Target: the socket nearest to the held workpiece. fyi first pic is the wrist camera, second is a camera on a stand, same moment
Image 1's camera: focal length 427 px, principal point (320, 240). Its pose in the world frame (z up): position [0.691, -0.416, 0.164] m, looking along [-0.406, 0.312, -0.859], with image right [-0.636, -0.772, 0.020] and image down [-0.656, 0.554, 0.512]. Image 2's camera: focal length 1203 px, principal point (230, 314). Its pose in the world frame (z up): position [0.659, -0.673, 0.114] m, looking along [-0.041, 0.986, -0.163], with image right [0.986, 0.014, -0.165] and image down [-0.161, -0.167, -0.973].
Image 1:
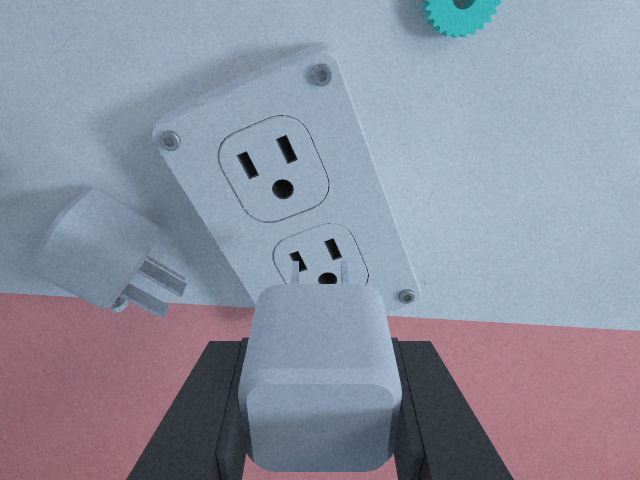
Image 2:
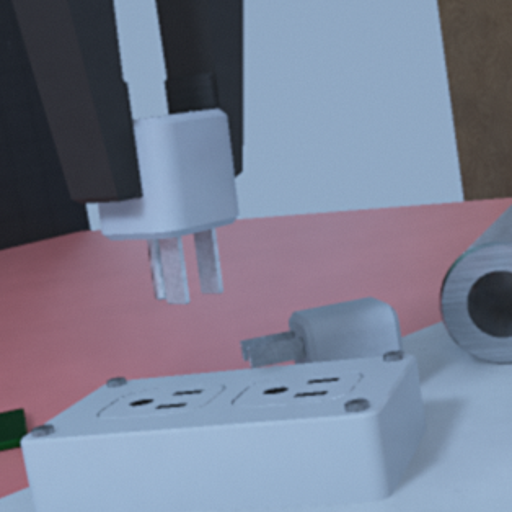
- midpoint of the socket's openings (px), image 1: (321, 267)
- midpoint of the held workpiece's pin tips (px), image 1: (319, 285)
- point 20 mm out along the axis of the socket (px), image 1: (322, 304)
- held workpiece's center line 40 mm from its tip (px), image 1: (319, 406)
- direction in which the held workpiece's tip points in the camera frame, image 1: [0.00, -0.48, 0.88]
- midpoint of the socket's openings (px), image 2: (161, 400)
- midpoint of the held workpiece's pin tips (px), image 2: (180, 298)
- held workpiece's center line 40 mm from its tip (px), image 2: (159, 139)
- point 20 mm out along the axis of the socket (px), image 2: (148, 326)
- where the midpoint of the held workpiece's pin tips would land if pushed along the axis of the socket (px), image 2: (198, 401)
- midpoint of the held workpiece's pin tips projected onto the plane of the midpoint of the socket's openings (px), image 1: (318, 236)

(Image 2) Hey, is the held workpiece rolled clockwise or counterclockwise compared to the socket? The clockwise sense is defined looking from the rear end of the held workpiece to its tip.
clockwise

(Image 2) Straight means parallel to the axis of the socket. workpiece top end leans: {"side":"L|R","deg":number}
{"side":"R","deg":2}

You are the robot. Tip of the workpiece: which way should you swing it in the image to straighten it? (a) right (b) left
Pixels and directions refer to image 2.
a

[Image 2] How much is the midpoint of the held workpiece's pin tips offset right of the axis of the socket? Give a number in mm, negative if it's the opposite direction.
+9.4

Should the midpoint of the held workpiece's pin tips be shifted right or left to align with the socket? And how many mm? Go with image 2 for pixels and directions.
left, 9.4 mm

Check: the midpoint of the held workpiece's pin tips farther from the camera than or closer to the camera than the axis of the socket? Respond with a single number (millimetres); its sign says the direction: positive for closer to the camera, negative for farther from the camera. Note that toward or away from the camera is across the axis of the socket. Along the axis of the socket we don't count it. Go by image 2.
+8.0

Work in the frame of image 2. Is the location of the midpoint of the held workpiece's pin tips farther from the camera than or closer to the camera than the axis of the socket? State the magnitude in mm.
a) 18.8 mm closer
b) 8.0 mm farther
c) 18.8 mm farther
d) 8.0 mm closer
d

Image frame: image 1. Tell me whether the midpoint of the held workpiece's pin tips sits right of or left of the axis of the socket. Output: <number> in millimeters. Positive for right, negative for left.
-0.6

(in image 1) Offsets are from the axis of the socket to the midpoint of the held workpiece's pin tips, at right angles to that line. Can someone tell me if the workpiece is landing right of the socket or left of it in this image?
It's landing left of it.
